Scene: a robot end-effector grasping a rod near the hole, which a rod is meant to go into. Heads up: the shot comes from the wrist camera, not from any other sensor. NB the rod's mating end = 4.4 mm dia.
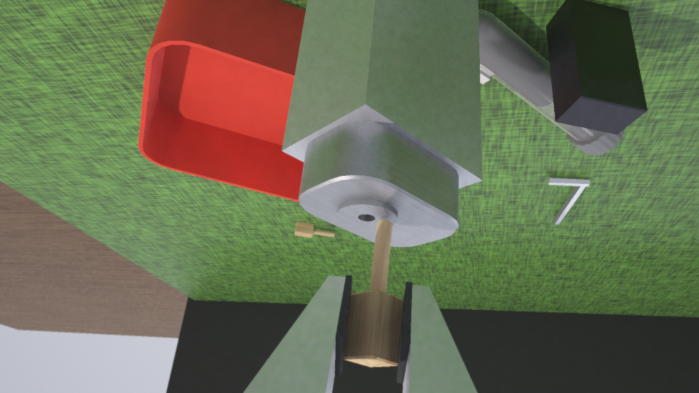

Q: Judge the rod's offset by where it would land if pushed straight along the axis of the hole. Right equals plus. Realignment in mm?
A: -5 mm
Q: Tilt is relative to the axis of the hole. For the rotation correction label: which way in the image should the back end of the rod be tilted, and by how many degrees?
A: Right, 2°
